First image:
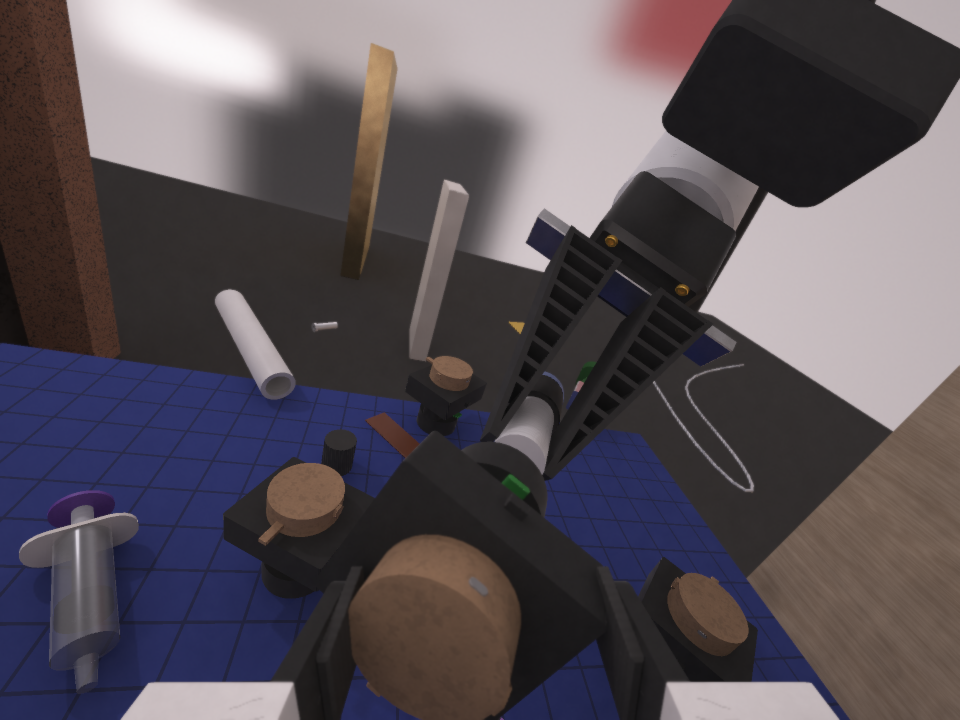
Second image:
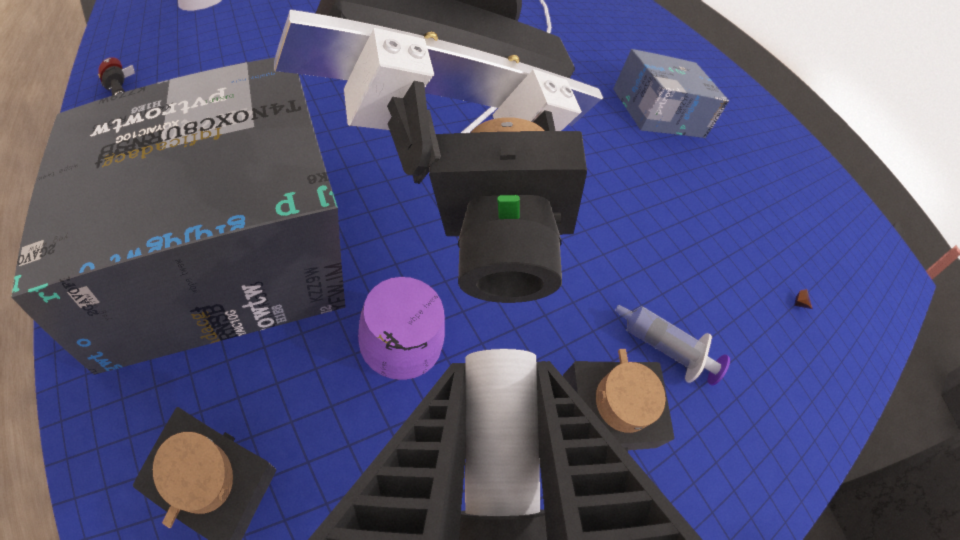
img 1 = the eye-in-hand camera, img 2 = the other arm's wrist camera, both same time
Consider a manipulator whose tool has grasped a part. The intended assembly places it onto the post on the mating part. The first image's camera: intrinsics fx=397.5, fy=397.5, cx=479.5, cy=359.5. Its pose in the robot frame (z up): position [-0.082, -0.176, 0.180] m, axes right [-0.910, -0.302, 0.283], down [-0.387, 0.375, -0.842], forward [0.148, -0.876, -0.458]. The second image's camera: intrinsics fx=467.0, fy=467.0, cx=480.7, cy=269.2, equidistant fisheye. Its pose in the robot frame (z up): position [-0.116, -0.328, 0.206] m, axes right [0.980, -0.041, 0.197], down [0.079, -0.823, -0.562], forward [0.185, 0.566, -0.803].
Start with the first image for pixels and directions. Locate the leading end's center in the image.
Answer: (494, 490)
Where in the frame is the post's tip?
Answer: (516, 461)
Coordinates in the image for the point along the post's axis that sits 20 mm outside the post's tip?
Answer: (505, 494)
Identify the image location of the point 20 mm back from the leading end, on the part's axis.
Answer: (474, 536)
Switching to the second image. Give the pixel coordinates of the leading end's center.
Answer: (510, 285)
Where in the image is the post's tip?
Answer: (500, 357)
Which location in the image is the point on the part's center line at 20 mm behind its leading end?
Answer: (509, 222)
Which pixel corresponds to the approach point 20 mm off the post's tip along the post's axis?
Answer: (499, 286)
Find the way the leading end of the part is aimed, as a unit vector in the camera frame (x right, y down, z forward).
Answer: [-0.01, 0.91, -0.41]
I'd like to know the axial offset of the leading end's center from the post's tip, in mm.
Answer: 20.6 mm
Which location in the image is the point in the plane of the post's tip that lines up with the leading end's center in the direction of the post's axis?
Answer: (512, 358)
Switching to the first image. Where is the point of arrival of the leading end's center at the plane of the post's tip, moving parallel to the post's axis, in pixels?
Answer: (508, 456)
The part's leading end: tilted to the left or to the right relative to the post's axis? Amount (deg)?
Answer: right, 1 degree
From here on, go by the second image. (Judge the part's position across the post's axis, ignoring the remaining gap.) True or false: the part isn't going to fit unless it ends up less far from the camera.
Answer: True
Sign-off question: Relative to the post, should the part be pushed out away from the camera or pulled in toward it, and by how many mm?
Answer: In toward the camera, 0.7 mm
